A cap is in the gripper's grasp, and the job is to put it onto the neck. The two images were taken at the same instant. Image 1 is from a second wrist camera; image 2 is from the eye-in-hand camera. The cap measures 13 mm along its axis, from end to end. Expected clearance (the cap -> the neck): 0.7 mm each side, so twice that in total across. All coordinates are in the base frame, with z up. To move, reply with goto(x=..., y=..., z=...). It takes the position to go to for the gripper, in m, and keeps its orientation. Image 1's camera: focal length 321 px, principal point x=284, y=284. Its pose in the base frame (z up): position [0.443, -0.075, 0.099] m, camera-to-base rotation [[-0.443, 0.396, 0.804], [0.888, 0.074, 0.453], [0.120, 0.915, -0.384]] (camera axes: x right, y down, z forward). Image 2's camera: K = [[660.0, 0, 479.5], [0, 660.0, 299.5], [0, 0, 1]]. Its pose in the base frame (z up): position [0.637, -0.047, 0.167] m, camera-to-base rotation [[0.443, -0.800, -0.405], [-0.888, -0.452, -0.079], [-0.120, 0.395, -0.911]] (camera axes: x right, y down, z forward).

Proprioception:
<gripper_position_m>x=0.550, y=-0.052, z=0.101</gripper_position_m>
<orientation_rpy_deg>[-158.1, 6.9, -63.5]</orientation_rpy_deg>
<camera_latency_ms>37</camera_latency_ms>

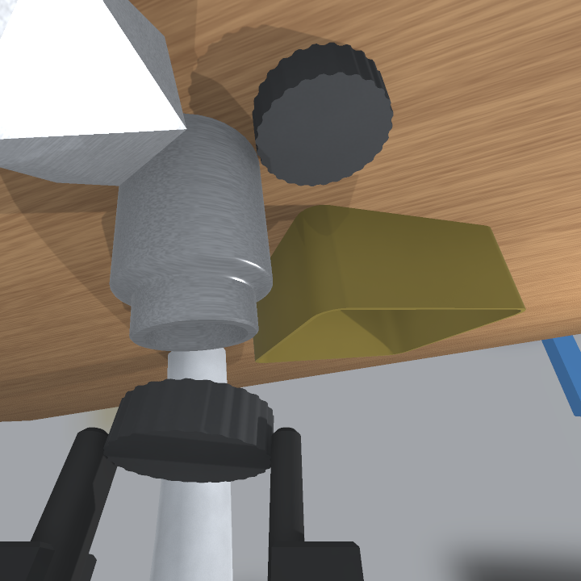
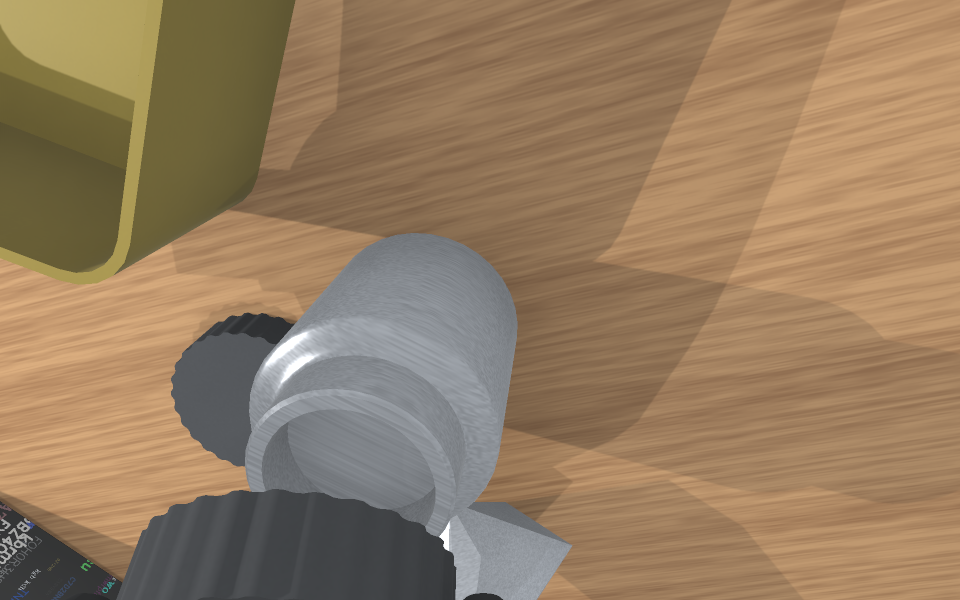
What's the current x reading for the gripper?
0.550 m
